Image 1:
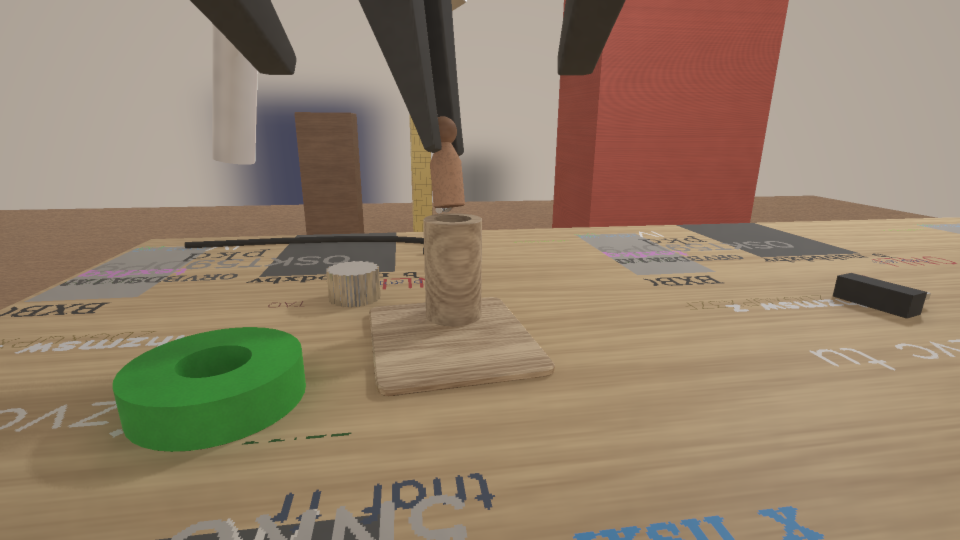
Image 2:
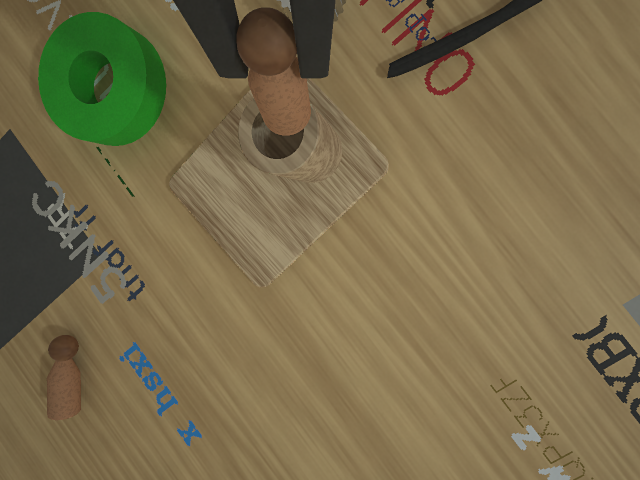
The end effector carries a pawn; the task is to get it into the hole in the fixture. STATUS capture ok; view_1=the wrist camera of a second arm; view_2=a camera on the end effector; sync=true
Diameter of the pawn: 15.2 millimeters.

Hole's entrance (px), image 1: (452, 218)
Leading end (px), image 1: (449, 206)
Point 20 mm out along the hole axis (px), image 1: (452, 175)
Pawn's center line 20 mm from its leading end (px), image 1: (445, 165)
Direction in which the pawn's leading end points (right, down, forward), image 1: [0.09, 0.99, 0.05]
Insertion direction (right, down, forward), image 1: [-0.01, 0.96, 0.29]
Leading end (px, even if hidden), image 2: (286, 112)
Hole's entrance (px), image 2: (277, 131)
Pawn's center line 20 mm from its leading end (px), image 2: (277, 79)
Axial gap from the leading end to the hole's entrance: 4.7 mm
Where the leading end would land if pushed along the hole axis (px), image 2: (290, 116)
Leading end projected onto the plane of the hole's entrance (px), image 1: (449, 216)
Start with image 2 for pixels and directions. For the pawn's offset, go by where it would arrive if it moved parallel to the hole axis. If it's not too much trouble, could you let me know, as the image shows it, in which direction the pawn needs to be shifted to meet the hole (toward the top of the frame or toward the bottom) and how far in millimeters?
Toward the bottom of the frame, 4.7 mm
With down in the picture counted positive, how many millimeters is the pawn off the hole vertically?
-4.7 mm
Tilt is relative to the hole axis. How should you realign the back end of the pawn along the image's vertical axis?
Tilt it down
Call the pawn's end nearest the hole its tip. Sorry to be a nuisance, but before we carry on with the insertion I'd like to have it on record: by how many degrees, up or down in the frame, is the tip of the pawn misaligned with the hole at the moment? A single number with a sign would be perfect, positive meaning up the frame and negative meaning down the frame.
-11.5°
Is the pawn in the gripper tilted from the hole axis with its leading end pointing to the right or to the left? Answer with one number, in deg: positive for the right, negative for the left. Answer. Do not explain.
-9.6
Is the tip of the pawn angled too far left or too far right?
Too far left
